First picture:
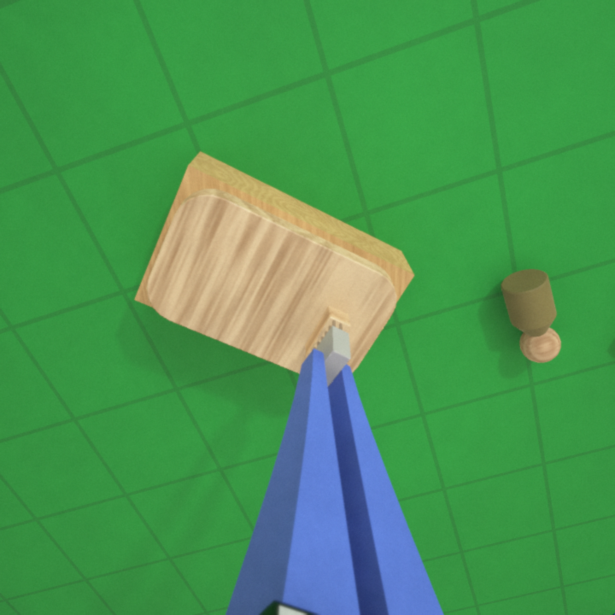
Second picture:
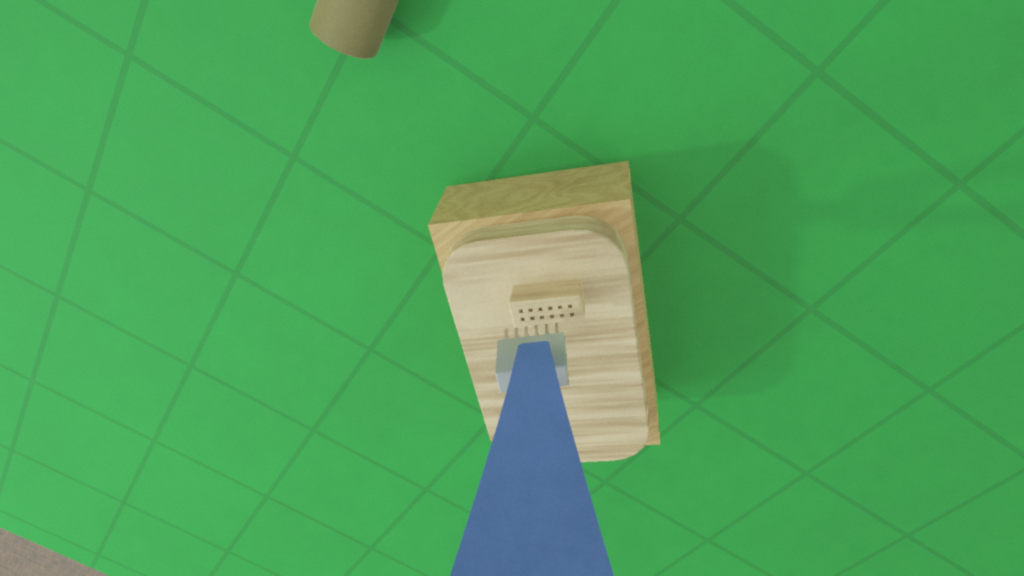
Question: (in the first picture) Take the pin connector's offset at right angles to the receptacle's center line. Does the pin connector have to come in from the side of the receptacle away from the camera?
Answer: No

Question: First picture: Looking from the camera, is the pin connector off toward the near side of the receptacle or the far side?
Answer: Near side

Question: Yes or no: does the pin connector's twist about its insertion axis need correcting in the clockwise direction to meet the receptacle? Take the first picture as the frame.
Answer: No

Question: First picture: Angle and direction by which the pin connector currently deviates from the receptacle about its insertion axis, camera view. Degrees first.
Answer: 2° clockwise

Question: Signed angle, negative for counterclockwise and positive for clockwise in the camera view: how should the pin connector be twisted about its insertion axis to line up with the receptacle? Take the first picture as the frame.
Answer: -2°

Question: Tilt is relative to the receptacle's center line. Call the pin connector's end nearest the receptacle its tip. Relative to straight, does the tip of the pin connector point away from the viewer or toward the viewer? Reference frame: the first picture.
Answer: toward

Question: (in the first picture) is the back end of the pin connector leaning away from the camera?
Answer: yes

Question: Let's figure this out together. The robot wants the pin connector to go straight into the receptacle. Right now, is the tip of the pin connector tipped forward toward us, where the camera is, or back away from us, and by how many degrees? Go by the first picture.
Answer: Forward toward us, 5 degrees.

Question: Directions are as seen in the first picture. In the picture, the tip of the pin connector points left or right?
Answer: right

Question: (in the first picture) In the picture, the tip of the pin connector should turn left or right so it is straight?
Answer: left
